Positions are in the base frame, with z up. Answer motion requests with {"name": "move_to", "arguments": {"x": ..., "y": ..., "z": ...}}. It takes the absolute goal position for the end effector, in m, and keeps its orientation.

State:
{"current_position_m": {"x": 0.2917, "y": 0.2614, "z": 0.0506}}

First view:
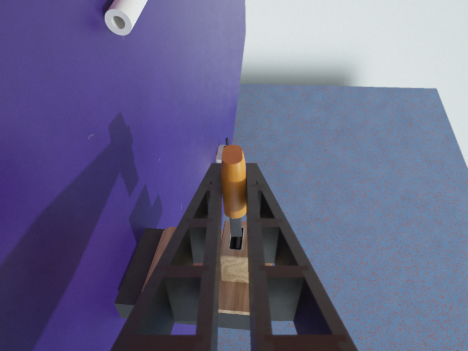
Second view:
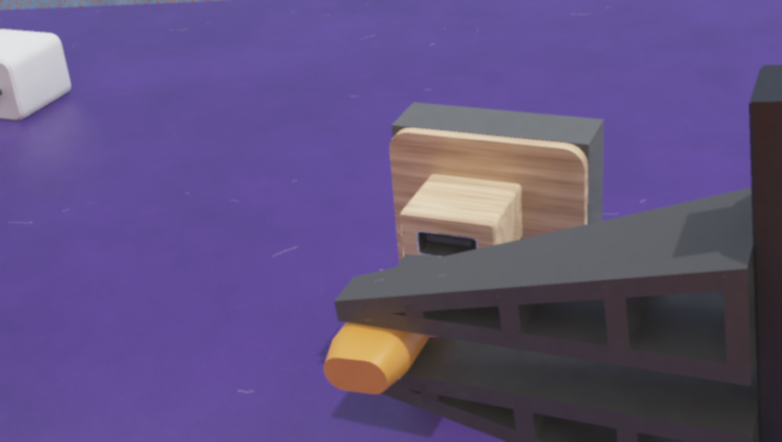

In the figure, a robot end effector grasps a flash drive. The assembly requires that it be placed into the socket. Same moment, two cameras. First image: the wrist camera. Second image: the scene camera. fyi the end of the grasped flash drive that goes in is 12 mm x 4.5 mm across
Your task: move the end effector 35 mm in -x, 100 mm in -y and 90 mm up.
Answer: {"name": "move_to", "arguments": {"x": 0.2567, "y": 0.1614, "z": 0.1406}}
